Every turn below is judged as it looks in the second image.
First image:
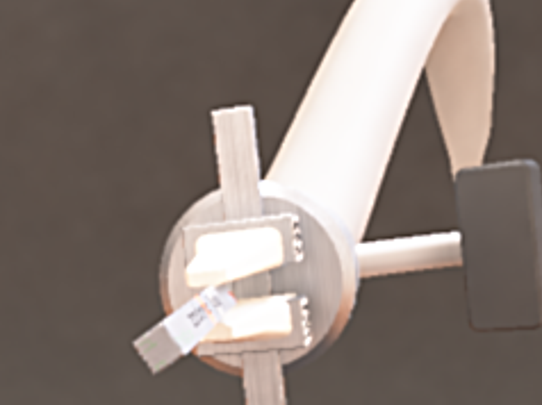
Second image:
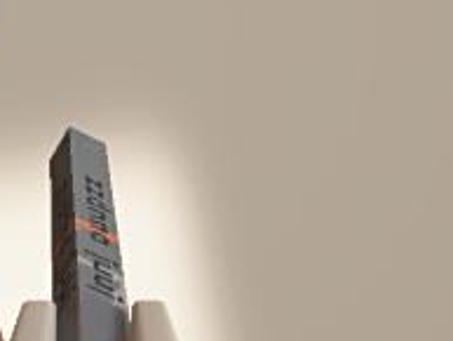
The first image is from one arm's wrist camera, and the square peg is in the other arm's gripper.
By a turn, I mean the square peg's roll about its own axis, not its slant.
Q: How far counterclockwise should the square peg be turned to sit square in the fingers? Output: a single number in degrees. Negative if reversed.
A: 28.8
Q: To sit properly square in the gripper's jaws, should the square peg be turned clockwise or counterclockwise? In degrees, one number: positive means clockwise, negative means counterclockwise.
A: -28.8
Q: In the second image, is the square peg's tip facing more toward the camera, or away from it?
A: Away
